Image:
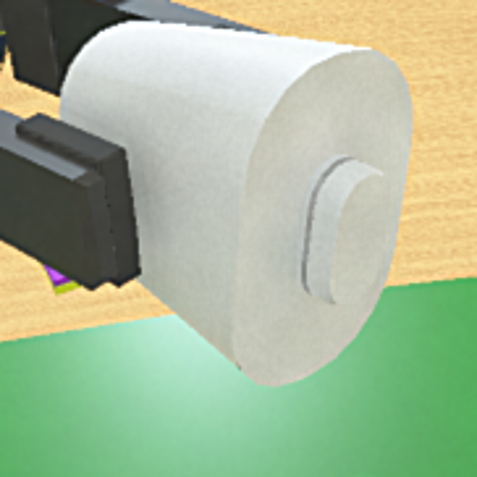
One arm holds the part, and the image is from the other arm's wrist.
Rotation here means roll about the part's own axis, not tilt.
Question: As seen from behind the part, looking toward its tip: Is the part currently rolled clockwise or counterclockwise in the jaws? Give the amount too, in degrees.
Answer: Counterclockwise, 11°
